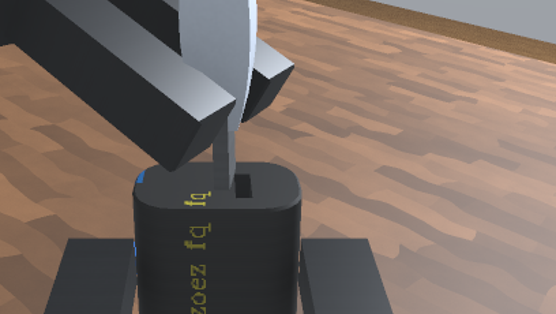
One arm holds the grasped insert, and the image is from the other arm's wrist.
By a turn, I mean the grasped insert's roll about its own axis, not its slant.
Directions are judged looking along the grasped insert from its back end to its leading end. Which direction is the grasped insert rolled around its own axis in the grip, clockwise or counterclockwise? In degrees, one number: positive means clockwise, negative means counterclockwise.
-20
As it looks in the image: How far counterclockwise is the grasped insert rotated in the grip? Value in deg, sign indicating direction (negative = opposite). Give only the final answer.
20
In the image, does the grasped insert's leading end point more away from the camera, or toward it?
away
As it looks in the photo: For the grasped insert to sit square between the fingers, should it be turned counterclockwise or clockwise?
clockwise
